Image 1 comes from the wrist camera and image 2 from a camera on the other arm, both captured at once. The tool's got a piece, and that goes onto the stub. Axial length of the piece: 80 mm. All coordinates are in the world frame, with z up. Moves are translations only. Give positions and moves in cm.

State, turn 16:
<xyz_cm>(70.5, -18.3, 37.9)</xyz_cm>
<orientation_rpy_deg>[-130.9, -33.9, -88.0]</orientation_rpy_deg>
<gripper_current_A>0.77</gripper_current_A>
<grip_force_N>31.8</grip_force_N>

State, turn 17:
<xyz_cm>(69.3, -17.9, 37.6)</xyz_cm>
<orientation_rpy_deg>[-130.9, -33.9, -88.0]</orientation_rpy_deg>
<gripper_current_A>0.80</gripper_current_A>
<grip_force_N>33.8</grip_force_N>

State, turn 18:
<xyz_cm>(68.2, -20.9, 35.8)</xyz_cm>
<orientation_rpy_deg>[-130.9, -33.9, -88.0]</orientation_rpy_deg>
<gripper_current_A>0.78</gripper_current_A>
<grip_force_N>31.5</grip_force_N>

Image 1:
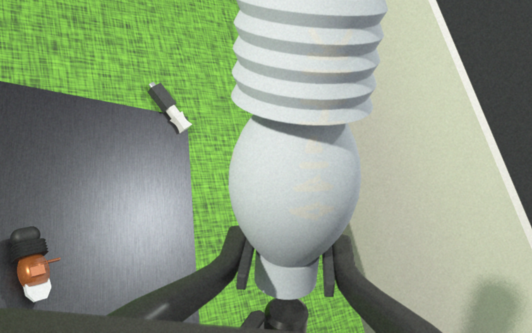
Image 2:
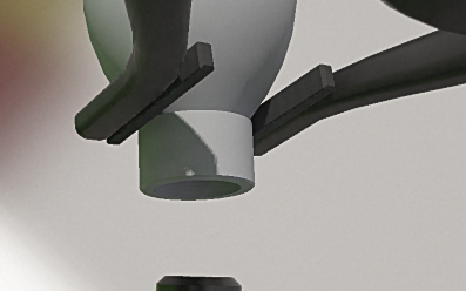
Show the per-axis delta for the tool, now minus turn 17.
(-1.1, -3.0, -1.8)
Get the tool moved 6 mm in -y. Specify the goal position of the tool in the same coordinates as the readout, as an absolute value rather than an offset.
(68.2, -21.5, 35.8)
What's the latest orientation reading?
[-130.9, -33.9, -88.0]
